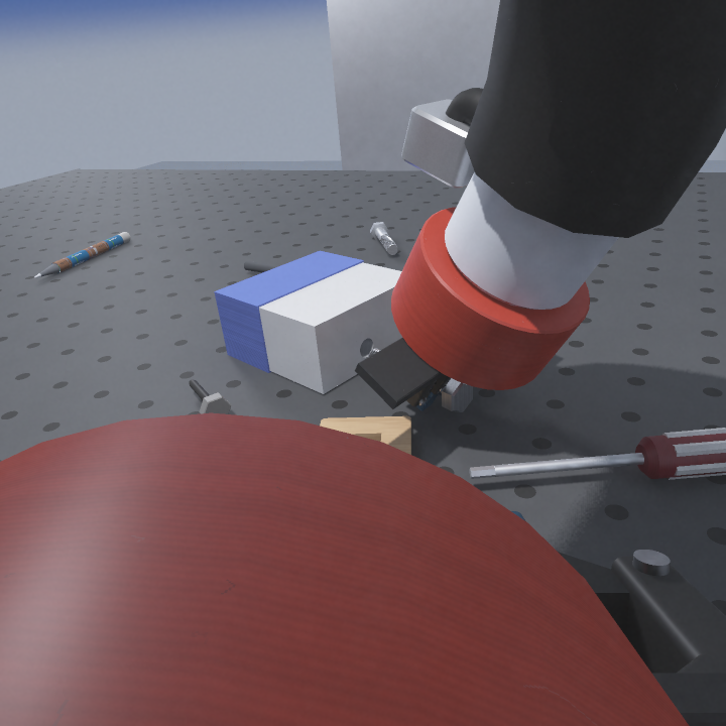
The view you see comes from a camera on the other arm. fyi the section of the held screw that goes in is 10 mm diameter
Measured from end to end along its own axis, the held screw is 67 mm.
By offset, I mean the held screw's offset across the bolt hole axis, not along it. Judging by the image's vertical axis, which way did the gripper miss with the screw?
Down

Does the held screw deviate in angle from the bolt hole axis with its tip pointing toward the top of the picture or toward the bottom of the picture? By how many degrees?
Up, 3.8°

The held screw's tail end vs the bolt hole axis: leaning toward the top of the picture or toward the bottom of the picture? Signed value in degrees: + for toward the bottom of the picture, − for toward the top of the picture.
3.8

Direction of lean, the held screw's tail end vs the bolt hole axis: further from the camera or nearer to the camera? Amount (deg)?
Nearer, 6.1°

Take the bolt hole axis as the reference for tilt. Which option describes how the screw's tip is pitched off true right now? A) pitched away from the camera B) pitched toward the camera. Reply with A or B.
A
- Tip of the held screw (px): (373, 356)
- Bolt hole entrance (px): (366, 347)
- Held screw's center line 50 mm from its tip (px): (438, 385)
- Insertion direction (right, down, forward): [-0.73, -0.27, 0.63]
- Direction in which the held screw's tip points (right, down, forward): [-0.63, -0.31, 0.71]
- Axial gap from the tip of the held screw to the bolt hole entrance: 8 mm
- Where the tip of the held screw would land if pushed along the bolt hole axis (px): (364, 352)
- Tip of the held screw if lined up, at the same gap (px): (376, 351)
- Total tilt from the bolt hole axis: 7.2°
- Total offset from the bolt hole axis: 3 mm
